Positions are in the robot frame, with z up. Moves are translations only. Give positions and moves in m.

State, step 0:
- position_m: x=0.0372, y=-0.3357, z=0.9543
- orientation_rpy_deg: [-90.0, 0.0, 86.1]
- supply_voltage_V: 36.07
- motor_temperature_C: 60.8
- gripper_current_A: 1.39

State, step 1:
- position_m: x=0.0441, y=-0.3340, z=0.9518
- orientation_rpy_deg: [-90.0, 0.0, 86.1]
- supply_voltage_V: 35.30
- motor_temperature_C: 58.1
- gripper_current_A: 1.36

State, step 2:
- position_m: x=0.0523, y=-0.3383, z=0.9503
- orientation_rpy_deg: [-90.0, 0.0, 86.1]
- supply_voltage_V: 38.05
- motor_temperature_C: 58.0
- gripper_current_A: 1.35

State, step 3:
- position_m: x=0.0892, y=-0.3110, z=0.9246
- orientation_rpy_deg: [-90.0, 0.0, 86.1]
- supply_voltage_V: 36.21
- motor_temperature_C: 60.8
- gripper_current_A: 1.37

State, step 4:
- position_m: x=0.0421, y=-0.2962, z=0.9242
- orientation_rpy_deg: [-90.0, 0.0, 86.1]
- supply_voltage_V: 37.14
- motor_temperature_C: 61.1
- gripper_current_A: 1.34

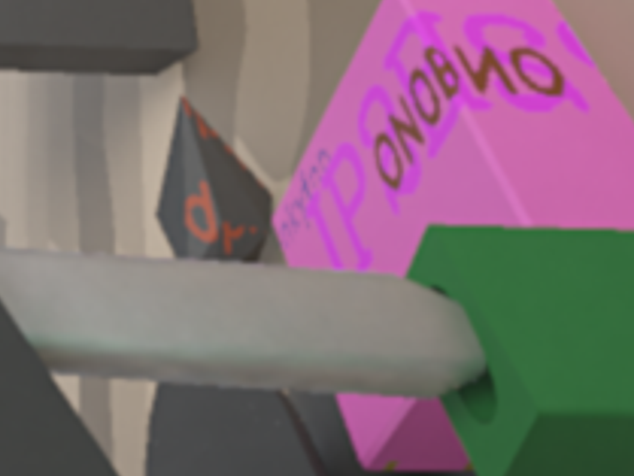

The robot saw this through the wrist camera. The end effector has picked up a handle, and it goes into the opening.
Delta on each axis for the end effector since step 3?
x=-0.0471, y=0.0148, z=-0.0004

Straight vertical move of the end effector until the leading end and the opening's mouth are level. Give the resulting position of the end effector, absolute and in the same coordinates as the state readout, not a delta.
x=0.0421, y=-0.2962, z=0.9239

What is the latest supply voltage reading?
37.14 V

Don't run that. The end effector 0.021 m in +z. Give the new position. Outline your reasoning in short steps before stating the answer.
Now at x=0.0421, y=-0.2962, z=0.9242
Move by x=0.0000, y=0.0000, z=0.0210
x: 0.0421 + 0.0000 = 0.0421
y: -0.2962 + 0.0000 = -0.2962
z: 0.9242 + 0.0210 = 0.9452
=> x=0.0421, y=-0.2962, z=0.9452
